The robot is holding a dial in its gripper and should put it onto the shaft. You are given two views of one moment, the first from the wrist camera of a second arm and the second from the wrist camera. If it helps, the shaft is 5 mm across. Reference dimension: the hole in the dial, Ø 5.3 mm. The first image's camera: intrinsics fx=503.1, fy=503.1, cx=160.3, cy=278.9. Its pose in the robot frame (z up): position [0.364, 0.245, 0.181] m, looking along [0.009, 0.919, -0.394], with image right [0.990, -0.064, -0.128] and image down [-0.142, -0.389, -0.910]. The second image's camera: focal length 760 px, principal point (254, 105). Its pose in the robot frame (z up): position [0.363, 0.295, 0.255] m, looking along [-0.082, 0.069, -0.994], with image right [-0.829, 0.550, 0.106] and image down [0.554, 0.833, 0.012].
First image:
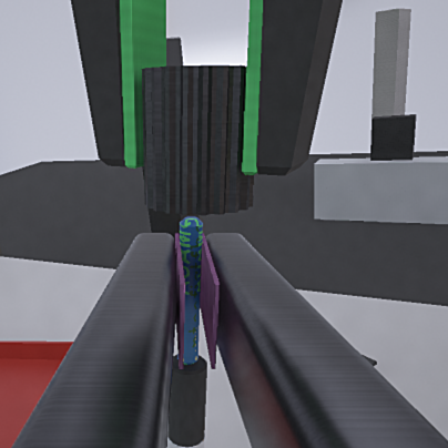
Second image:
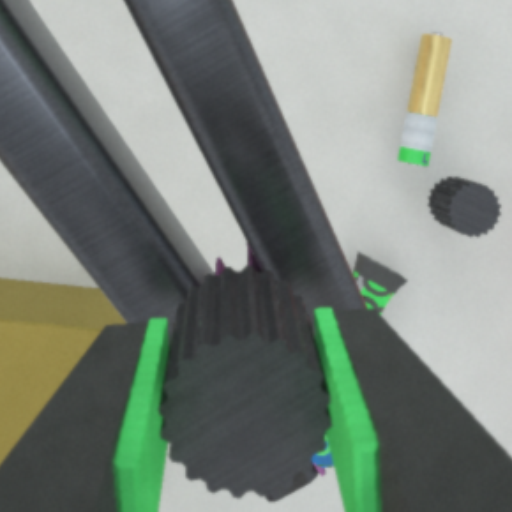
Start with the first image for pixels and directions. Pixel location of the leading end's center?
(198, 203)

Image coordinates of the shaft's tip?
(191, 218)

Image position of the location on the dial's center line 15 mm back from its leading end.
(200, 106)

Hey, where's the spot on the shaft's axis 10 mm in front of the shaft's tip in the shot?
(192, 171)

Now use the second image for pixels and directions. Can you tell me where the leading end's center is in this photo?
(241, 332)

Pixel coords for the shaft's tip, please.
(327, 455)

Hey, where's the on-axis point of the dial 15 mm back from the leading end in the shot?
(244, 390)

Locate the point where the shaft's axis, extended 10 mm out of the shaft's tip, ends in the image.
(334, 497)

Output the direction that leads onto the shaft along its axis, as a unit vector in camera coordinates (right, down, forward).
[0.00, -0.08, 1.00]

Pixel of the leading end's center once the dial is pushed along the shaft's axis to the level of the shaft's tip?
(243, 306)

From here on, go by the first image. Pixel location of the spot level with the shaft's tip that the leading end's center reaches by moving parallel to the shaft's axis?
(196, 258)

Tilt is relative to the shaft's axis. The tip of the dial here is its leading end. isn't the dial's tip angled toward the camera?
yes

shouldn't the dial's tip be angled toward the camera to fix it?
no

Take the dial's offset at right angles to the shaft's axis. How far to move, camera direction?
24.7 mm away from the camera.

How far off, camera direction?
24.7 mm too close to the camera.

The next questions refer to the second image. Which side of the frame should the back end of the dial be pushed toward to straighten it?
Left

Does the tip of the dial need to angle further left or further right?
Further right

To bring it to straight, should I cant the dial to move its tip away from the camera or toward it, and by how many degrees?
Tip away from the camera, 2°

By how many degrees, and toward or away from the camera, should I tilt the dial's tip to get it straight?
2 degrees, away from the camera.
